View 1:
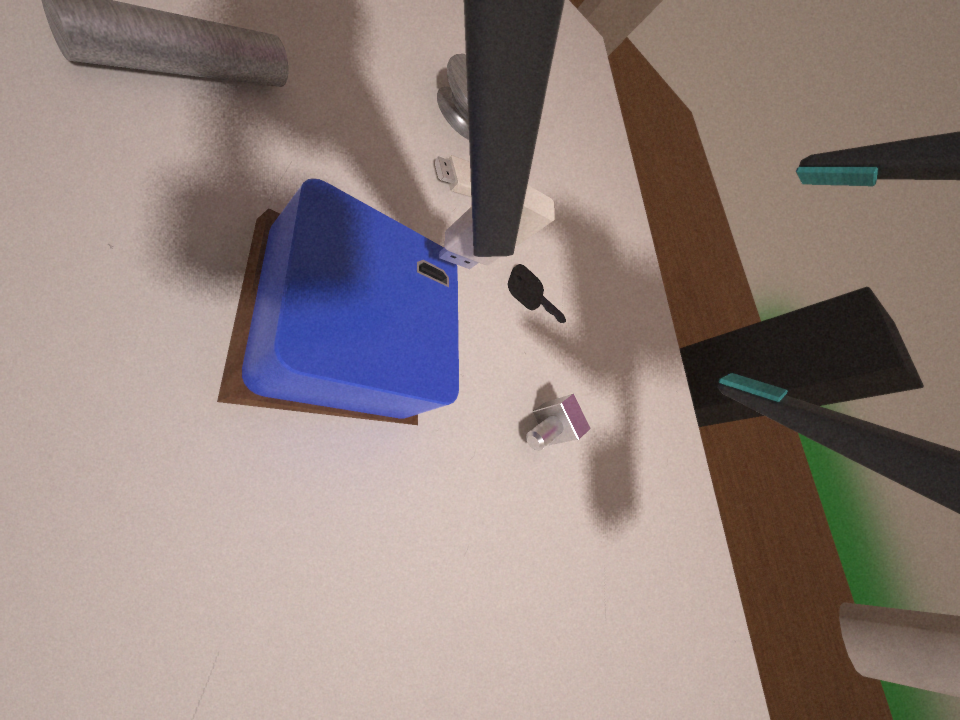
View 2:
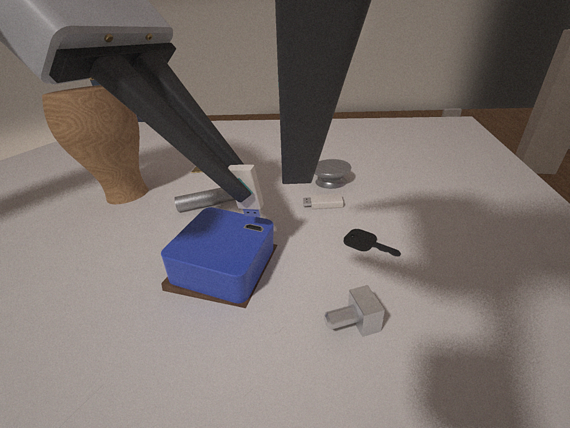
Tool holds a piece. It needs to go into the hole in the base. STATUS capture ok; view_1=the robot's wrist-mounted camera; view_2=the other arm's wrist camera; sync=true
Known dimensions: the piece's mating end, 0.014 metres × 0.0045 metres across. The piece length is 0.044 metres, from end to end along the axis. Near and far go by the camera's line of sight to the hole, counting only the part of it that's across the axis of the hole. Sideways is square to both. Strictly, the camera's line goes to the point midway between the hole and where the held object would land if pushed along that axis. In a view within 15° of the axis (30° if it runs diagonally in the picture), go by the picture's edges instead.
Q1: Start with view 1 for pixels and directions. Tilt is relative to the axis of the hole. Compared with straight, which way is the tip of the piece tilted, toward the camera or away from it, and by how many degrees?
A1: Away from the camera, 11°
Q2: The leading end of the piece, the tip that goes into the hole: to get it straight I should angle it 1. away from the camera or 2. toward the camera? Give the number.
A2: 2
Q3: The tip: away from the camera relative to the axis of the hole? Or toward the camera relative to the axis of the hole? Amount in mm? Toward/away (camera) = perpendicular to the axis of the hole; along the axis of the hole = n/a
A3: 0 mm
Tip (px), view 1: x=454, y=259
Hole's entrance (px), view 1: x=433, y=272
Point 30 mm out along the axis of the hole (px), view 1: x=485, y=237
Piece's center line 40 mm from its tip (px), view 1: x=522, y=204
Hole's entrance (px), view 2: x=254, y=227
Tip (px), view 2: x=253, y=215
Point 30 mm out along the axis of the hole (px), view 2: x=253, y=197
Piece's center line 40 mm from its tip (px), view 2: x=241, y=172
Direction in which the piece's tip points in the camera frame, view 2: [0.16, 0.79, 0.60]
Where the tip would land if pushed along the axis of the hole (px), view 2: x=254, y=227
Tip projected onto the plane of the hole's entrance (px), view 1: x=433, y=273
